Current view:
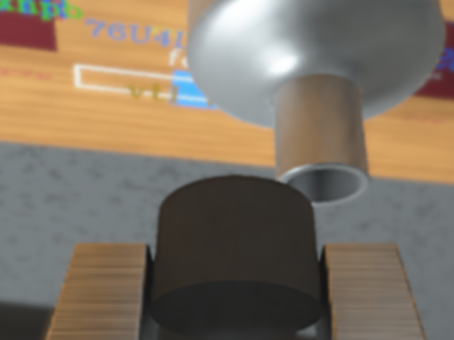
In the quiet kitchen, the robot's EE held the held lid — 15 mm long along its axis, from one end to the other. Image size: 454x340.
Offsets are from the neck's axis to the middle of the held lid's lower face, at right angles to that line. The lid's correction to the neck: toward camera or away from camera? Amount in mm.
Away from camera, 17.8 mm.
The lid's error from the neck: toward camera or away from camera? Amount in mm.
Toward camera, 17.8 mm.
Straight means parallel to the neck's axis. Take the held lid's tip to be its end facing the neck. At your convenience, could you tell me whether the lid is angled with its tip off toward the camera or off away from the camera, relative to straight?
Away
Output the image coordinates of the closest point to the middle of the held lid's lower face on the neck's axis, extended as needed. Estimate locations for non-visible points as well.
(328, 255)
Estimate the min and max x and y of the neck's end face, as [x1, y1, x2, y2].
[276, 164, 370, 206]
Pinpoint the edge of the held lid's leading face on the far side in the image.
(242, 251)
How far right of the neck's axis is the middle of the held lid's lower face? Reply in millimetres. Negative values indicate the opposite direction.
-14.2
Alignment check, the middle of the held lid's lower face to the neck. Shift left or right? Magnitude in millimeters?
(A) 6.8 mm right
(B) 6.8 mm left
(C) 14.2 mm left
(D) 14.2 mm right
D
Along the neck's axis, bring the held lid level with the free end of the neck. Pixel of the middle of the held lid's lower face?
(235, 139)
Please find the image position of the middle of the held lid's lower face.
(236, 216)
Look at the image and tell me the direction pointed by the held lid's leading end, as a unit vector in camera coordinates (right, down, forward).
[0.00, -0.84, 0.54]
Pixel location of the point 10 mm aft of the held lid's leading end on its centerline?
(236, 280)
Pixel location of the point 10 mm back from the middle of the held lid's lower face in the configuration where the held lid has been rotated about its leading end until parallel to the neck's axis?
(236, 282)
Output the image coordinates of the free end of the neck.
(322, 186)
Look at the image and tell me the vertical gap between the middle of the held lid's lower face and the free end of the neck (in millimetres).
13.1 mm
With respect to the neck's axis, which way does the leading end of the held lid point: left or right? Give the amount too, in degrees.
0 degrees
